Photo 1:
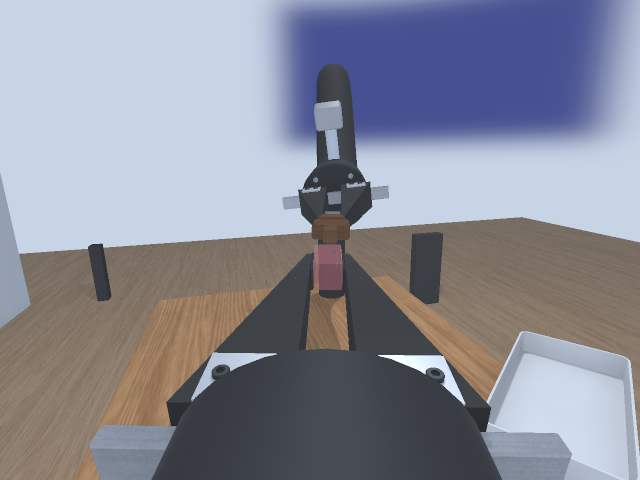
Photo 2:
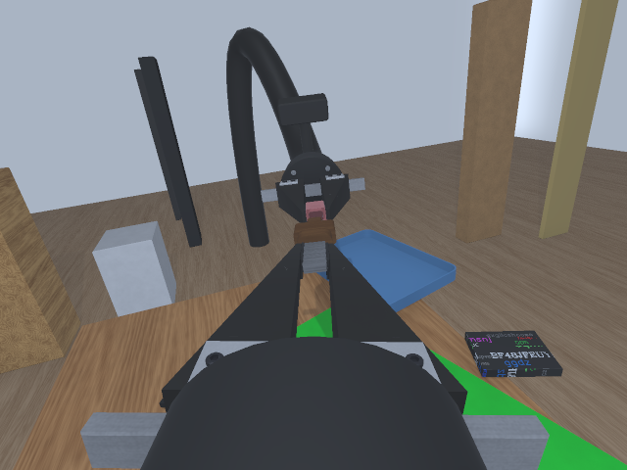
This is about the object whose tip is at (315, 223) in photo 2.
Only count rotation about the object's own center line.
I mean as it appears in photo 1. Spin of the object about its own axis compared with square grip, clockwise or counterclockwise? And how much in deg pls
7° clockwise
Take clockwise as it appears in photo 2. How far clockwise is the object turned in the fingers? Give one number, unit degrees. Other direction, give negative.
-7
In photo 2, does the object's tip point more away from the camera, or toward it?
away
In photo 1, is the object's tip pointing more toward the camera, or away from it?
toward
